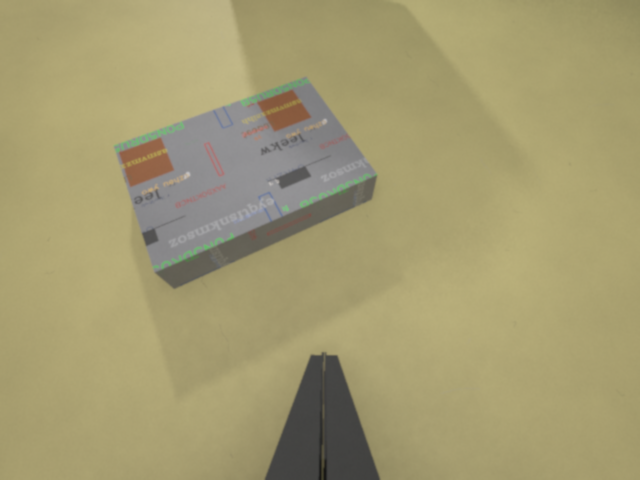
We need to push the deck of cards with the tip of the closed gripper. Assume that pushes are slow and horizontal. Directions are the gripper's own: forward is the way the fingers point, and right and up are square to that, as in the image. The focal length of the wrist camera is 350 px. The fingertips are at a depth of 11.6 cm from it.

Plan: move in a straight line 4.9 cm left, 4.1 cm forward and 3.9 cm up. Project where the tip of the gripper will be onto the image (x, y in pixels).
(205, 218)

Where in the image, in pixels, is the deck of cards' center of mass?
(246, 173)

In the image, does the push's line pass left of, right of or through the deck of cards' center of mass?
Left of it

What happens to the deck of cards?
It slides, and turns clockwise by about 20° (seen from above).
